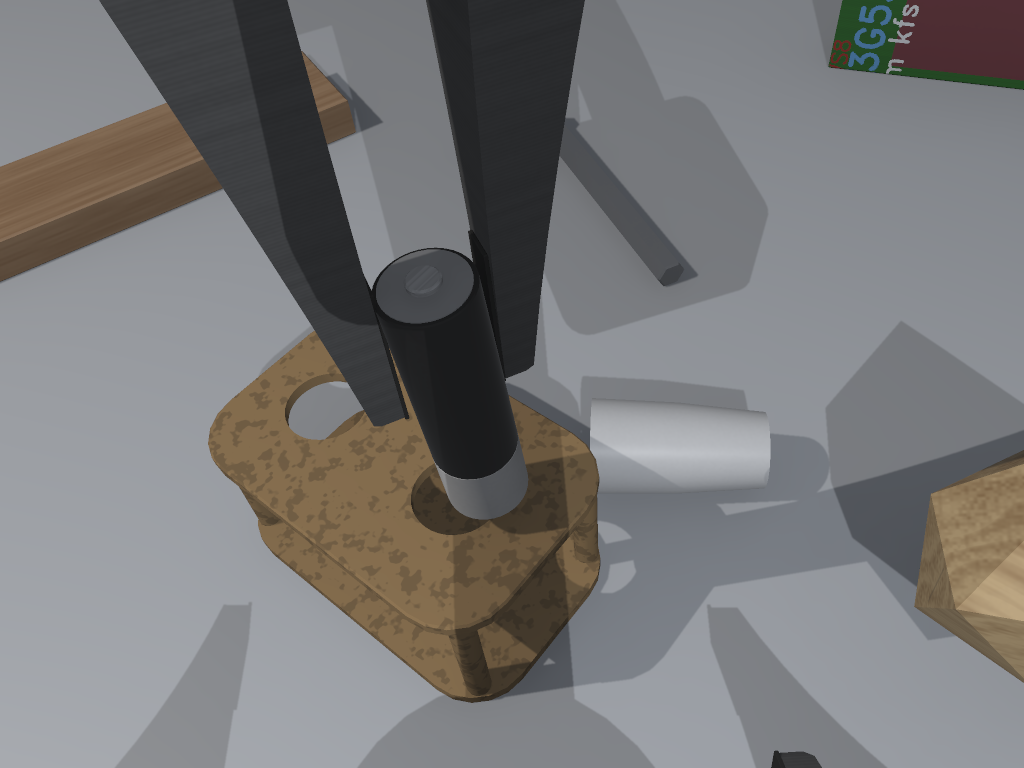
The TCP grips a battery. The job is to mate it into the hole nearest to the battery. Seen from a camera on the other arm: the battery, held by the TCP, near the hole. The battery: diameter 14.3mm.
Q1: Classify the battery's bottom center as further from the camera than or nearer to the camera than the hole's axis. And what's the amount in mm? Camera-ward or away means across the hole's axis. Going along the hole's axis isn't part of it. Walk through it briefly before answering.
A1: Bottom at (487,484), hole at (456,494)
Gap along the axis ≈ 7.1 mm
Pushed straight in, it lands at (491,505)
Its miss has a component of 18.4 px nearer to the camera
Scale that way ≈ 4.72 px/mm
Offset = 18.4 / 4.72 = 3.9 mm
So: nearer, 3.9 mm

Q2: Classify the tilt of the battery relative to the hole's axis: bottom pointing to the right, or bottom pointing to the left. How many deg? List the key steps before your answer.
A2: Bottom at (487,484)
50 mm back along its center line: (424,284)
If it were straight, that would be at (446,276)
The difference has a component of 23.7 px to the left
At about 7.76 px/mm, that's 23.7 / 7.76 = 3.1 mm
Its top leans asin(3.1 / 50) = 4° that way, so its bottom points to the right
So: right, 4°

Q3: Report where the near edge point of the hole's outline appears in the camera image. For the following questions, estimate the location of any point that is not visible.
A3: (464,533)

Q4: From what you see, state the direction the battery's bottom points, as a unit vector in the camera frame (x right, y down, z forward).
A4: [0.14, 0.60, 0.79]

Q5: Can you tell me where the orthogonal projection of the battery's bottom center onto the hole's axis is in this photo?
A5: (450,473)
